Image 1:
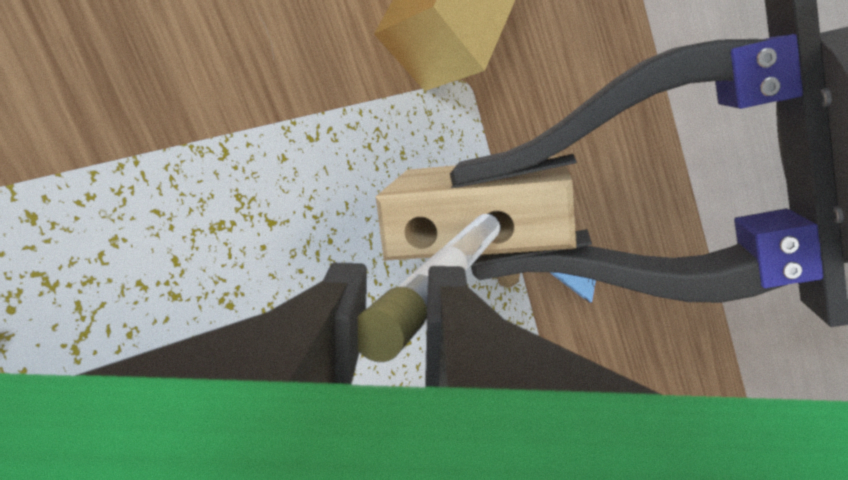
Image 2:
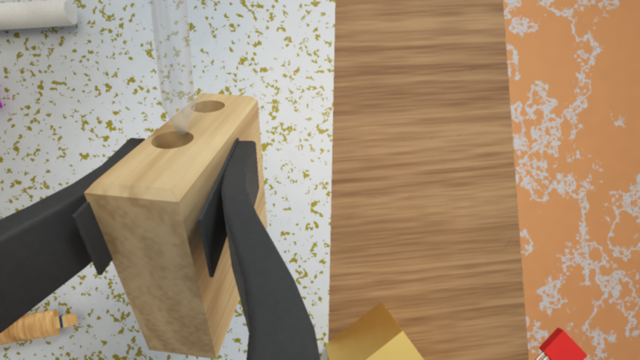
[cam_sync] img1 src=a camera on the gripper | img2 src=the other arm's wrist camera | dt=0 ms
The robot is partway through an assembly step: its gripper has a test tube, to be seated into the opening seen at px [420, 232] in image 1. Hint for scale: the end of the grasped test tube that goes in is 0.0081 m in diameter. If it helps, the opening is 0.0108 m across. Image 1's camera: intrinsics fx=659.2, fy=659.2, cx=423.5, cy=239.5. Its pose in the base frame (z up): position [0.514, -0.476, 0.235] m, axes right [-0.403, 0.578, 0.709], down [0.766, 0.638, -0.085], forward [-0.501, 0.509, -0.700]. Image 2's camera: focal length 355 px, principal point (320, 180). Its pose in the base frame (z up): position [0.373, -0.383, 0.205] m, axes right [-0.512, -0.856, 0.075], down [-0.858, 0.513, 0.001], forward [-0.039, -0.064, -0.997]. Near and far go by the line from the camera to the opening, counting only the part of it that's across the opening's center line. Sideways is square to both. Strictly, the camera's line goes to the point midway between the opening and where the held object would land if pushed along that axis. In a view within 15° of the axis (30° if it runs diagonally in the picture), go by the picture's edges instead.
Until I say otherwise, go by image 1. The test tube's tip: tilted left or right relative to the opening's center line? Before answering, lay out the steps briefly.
Tip at (491, 222)
50 mm back along its center line: (448, 265)
If it were straight, that would be at (480, 269)
The difference has a component of 32.6 px left
At about 4.18 px/mm, that's 32.6 / 4.18 = 7.8 mm
Its back end leans asin(7.8 / 50) = 9° that way, so its tip points right
Answer: right

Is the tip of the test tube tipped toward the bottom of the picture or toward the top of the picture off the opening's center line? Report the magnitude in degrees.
1° down

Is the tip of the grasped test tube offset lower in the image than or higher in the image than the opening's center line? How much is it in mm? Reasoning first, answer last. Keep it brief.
Tip at (491, 222), opening at (420, 232)
Gap along the axis ≈ 1.3 mm
Pushed straight in, it lands at (491, 221)
Its miss has a component of 13.6 px toward the top of the picture
Scale that way ≈ 3.08 px/mm
Offset = 13.6 / 3.08 = 4.4 mm
Answer: 4.4 mm higher
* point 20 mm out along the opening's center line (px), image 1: (410, 249)
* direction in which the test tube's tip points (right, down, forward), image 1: [0.30, -0.23, 0.93]
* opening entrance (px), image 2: (208, 106)
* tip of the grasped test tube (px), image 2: (181, 133)
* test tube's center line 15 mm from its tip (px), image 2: (176, 75)
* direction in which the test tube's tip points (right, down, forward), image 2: [-0.07, 0.91, 0.41]
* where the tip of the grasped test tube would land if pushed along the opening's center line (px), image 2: (182, 137)

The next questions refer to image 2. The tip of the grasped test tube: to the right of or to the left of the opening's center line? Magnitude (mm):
8.7 mm left
